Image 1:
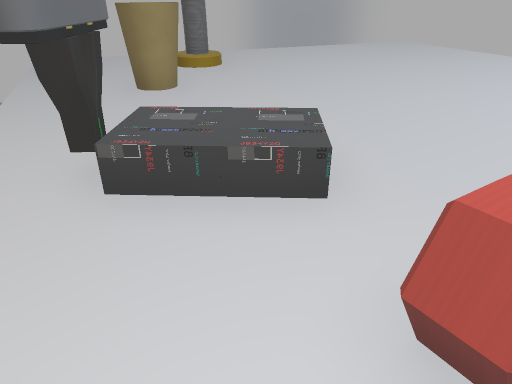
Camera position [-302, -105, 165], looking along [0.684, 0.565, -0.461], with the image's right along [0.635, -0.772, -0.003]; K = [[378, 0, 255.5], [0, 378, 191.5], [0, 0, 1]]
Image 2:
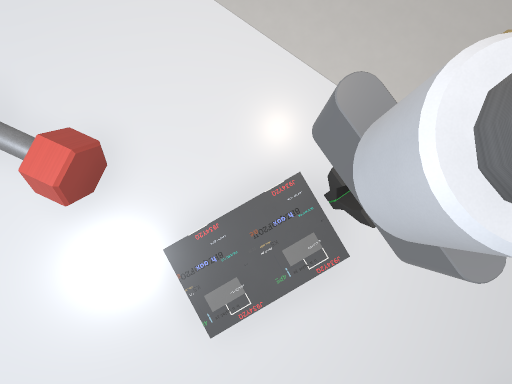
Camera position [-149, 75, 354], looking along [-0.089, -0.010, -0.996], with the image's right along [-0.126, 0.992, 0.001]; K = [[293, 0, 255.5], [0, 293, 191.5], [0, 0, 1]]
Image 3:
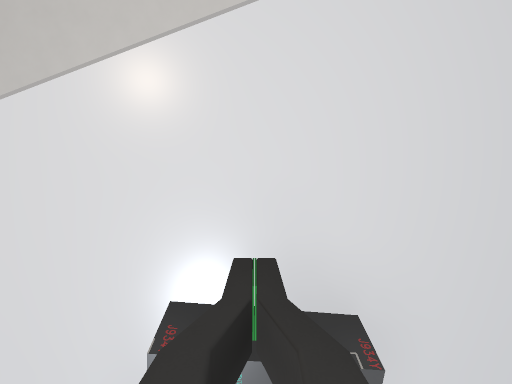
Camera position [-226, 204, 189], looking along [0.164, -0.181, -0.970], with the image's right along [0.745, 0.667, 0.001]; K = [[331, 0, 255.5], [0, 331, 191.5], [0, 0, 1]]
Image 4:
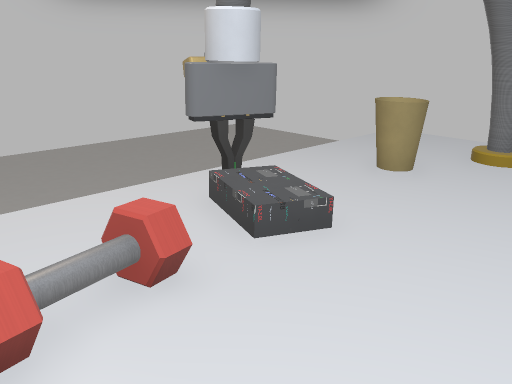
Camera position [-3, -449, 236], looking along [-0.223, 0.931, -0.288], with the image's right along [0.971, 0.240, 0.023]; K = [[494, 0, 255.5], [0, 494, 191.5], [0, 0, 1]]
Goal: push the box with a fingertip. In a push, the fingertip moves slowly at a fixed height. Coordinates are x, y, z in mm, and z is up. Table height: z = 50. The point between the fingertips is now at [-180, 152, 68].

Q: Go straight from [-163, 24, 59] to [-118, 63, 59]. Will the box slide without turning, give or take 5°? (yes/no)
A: no
